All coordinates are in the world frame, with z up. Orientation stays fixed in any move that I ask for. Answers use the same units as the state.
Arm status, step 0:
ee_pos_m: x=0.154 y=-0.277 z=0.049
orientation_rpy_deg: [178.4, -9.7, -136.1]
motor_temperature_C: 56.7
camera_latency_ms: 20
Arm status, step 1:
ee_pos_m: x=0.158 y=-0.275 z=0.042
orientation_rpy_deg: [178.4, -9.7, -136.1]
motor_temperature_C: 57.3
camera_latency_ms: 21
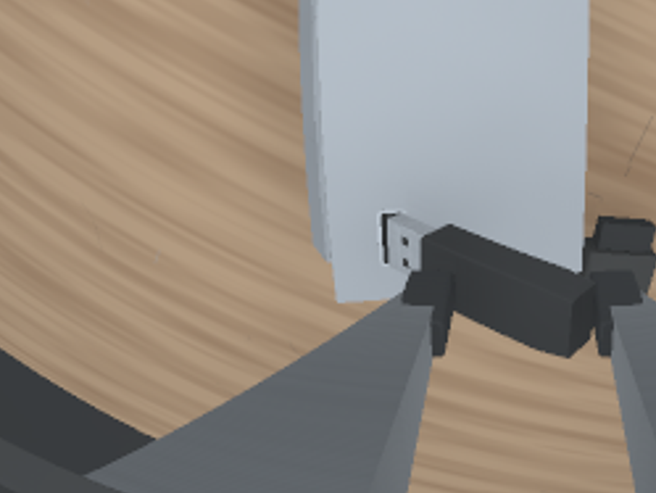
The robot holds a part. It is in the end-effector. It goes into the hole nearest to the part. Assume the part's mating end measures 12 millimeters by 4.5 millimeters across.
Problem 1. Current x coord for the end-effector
0.158 m
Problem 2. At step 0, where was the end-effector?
x=0.154 y=-0.277 z=0.049
